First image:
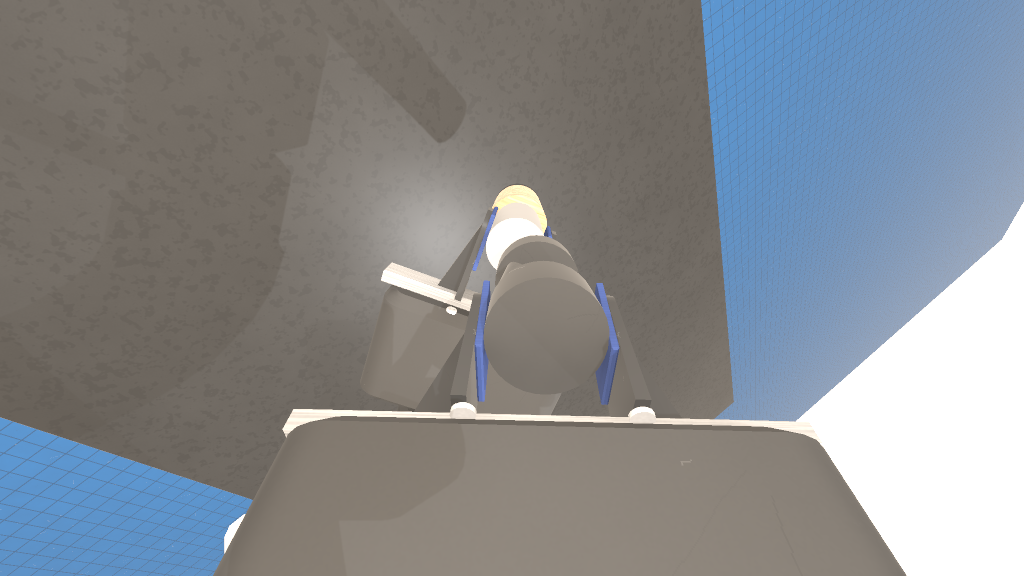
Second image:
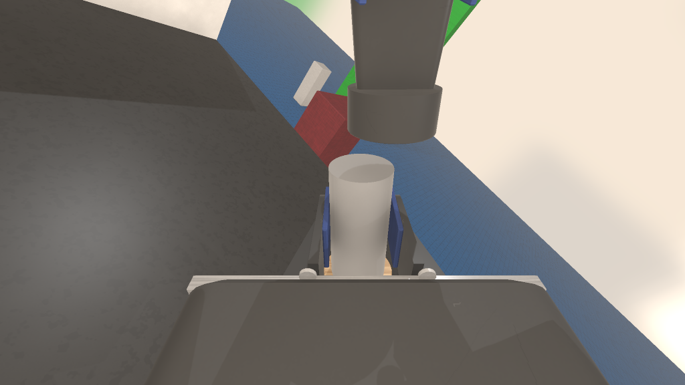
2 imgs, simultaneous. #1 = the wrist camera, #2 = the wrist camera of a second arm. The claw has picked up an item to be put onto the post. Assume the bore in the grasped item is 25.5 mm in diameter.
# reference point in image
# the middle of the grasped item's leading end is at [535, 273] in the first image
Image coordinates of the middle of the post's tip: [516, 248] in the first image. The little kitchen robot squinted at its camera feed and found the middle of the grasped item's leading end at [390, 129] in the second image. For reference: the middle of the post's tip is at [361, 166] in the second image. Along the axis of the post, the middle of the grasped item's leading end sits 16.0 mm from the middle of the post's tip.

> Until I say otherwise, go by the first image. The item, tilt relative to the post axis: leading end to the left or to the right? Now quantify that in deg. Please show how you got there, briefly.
Leading end at [535, 273]
50 mm back along its center line: [543, 318]
If it were straight, that would be at [542, 323]
The difference has a component of 0.7 px to the right
At about 3.65 px/mm, that's 0.7 / 3.65 = 0.2 mm
Its rear end leans asin(0.2 / 50) = 0° that way
=> 0°
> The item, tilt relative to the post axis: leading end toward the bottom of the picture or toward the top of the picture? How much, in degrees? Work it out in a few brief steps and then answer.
Leading end at [535, 273]
50 mm back along its center line: [543, 318]
If it were straight, that would be at [542, 323]
The difference has a component of 5.2 px toward the top of the picture
At about 3.39 px/mm, that's 5.2 / 3.39 = 1.5 mm
Its rear end leans asin(1.5 / 50) = 2° that way, so its leading end points toward the bottom of the picture
=> 2° down
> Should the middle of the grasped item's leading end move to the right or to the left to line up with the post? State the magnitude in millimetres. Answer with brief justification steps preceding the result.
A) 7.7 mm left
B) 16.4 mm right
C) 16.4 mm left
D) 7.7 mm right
Leading end at [535, 273], post at [516, 248]
Gap along the axis ≈ 16.0 mm
Pushed straight on, it lands at [534, 263]
Its miss has a component of 18.5 px to the right
Scale that way ≈ 2.39 px/mm
Offset = 18.5 / 2.39 = 7.7 mm
=> A
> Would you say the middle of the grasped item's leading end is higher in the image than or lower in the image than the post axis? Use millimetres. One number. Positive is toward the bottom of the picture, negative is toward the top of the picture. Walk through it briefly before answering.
Leading end at [535, 273], post at [516, 248]
Gap along the axis ≈ 16.0 mm
Pushed straight on, it lands at [534, 263]
Its miss has a component of 15.2 px toward the bottom of the picture
Scale that way ≈ 2.33 px/mm
Offset = 15.2 / 2.33 = 6.5 mm
=> 6.5
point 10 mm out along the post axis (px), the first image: [515, 253]
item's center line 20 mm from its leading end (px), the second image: [395, 66]
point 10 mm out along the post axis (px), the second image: [362, 142]
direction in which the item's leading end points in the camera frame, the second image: [0.01, 0.87, 0.49]
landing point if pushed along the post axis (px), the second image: [387, 170]
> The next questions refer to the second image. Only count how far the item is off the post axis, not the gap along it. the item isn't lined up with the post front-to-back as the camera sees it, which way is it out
forward, toward the camera
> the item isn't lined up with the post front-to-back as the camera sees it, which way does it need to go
back, away from the camera
